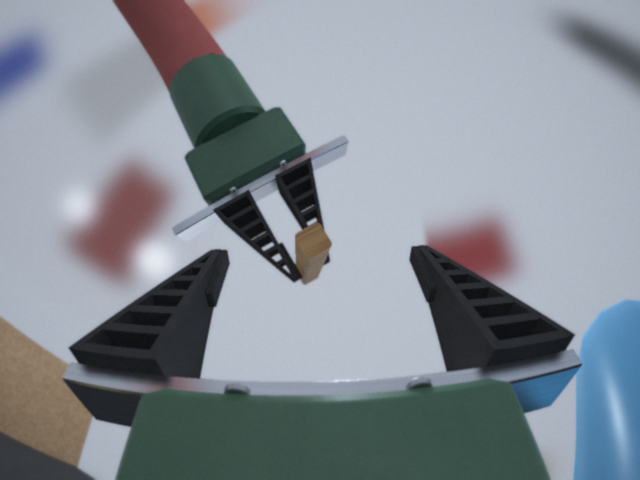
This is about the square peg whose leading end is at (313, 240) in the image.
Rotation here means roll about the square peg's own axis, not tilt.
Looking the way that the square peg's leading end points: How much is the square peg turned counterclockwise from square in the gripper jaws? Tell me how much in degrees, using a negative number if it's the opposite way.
0

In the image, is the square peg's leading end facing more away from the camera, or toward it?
toward

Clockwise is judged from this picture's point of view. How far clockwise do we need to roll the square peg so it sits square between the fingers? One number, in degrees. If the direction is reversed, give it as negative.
0
